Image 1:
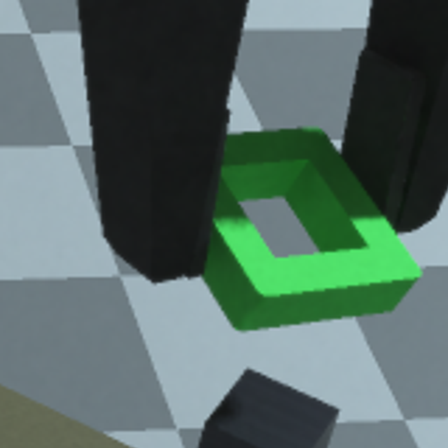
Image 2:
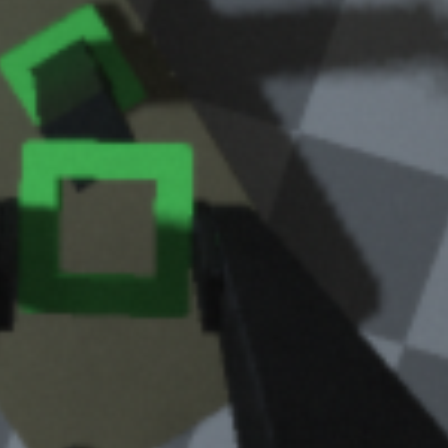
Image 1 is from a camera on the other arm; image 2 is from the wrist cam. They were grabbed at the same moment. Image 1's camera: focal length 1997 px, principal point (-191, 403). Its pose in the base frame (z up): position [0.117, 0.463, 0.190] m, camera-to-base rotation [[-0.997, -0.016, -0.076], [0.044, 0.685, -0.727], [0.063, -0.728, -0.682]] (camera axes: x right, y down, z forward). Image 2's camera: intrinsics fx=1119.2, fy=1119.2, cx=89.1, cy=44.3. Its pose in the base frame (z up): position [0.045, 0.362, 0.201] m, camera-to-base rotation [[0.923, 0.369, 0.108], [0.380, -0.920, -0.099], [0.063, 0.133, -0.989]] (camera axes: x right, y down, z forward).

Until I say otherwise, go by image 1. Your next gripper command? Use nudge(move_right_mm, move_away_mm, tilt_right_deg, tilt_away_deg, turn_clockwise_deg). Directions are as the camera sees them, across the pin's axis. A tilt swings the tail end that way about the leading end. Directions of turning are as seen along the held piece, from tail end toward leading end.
nudge(4.5, -3.2, -15, 2, -33)
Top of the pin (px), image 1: (272, 415)
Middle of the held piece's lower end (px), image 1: (266, 245)
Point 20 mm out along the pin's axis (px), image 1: (328, 235)
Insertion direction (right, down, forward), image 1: [-0.06, 0.73, 0.68]
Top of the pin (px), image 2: (90, 141)
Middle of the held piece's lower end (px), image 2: (109, 224)
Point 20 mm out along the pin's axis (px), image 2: (103, 185)
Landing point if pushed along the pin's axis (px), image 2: (98, 187)
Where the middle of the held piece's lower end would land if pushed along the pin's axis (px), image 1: (228, 378)
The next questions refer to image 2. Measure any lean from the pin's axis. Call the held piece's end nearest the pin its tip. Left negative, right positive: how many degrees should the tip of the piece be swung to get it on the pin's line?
-9°
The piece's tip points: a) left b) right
b
